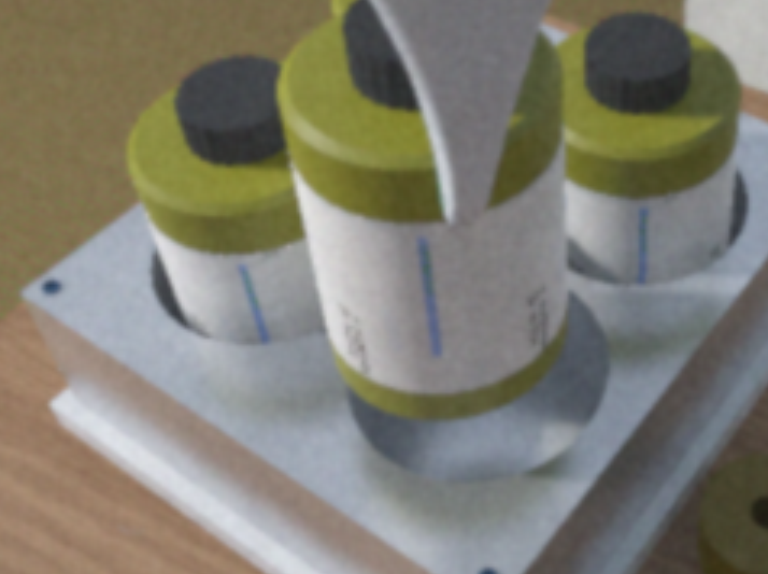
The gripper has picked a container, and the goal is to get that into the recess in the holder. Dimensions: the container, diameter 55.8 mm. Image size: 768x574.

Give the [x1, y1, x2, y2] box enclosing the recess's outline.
[347, 265, 609, 482]
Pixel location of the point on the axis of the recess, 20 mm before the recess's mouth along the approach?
(473, 316)
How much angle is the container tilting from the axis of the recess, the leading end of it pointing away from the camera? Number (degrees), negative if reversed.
-2
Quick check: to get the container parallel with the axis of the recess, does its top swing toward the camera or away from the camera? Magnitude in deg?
Toward, 2°
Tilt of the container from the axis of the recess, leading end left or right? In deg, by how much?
Left, 1°
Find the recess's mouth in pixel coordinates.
(479, 365)
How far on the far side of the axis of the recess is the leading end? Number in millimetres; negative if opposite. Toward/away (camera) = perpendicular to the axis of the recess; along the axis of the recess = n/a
-0.9
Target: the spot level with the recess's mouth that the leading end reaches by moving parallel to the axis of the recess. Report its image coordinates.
(458, 372)
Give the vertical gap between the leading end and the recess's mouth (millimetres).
17.4 mm
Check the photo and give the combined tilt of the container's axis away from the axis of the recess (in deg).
2°
